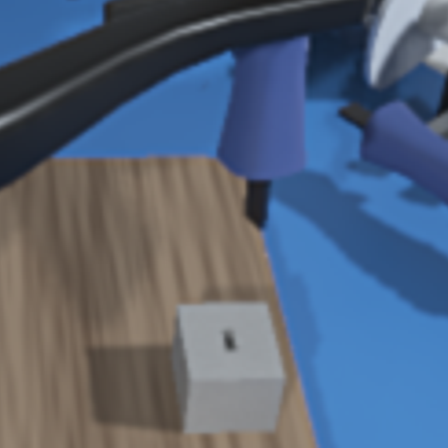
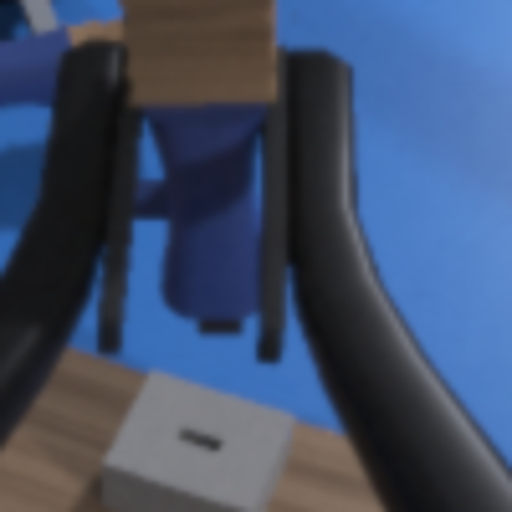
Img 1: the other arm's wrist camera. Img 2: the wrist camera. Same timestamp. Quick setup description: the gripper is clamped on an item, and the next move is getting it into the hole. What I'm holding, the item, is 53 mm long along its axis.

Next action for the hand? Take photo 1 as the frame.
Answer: Tilt the item's top 3° right and 4° closer to the camera, pivoting on its bottom. Twist it 19° clockwise, as seen from its top. Shift the item 1.1 mm left and 0.7 mm farther from the camera. Then slide it straight in.

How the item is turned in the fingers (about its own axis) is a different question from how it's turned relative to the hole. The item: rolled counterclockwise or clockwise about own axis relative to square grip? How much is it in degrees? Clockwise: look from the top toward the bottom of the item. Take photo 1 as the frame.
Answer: Unclear from this view: probably between 12° clockwise and 20° counterclockwise. I'd look again from closer, or from another side.

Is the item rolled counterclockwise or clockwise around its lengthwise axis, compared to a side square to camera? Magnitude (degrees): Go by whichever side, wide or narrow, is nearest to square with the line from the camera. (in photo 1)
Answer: Unclear from this view: probably between 4° clockwise and 40° counterclockwise. I'd look again from closer, or from another side.

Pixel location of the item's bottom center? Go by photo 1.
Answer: (254, 222)

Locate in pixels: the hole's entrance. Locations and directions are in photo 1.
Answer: (229, 340)

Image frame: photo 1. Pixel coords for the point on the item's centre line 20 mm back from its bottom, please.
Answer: (269, 73)

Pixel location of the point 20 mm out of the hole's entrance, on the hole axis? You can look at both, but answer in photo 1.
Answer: (246, 221)

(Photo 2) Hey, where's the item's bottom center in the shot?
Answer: (221, 331)

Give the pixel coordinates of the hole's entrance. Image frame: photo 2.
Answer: (200, 439)

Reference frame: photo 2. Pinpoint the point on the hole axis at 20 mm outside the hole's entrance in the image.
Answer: (208, 337)

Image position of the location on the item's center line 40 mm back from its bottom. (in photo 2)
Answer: (201, 46)

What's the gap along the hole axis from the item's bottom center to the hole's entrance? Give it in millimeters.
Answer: 20.5 mm

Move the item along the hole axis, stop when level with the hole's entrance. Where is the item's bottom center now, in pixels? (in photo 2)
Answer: (211, 436)

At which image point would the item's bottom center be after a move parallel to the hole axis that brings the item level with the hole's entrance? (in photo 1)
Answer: (236, 344)
